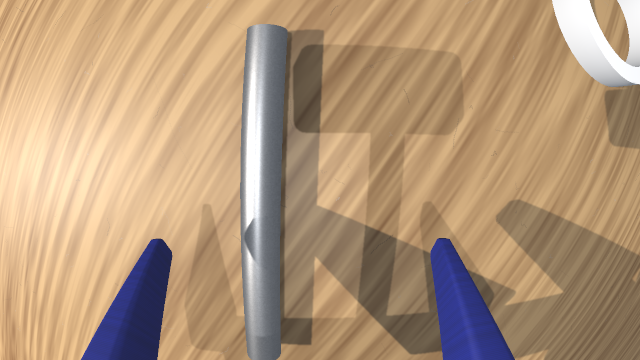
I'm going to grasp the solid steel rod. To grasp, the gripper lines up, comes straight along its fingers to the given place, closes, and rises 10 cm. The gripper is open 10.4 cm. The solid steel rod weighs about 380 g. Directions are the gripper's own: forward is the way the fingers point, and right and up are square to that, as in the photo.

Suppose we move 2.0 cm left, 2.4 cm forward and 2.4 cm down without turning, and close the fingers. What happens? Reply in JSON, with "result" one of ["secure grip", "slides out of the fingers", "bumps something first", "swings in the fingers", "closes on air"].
{"result": "secure grip"}

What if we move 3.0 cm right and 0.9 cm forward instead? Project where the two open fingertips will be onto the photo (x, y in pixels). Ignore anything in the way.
(241, 228) and (493, 222)

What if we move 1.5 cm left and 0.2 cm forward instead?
(138, 238) and (394, 242)
